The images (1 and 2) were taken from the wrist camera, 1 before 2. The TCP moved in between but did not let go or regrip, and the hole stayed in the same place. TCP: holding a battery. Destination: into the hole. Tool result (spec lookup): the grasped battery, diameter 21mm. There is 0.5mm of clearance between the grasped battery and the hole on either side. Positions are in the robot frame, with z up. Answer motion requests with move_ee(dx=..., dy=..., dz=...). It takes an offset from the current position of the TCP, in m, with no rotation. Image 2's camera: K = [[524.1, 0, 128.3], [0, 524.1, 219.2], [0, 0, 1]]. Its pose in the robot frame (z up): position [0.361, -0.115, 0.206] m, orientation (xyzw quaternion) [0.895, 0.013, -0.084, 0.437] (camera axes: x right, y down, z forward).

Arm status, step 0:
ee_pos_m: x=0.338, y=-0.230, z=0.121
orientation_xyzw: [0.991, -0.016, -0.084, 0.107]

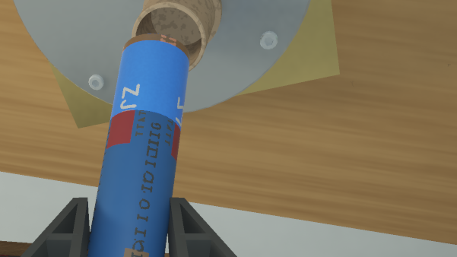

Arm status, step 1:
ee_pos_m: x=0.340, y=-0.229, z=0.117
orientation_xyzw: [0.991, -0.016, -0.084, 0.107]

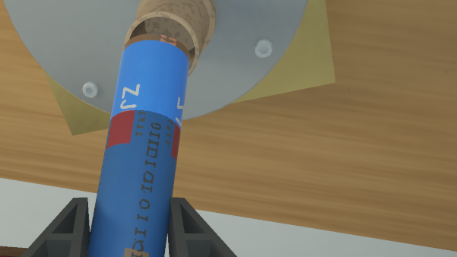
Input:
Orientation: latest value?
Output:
[0.991, -0.016, -0.084, 0.107]

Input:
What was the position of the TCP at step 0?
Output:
x=0.338, y=-0.230, z=0.121
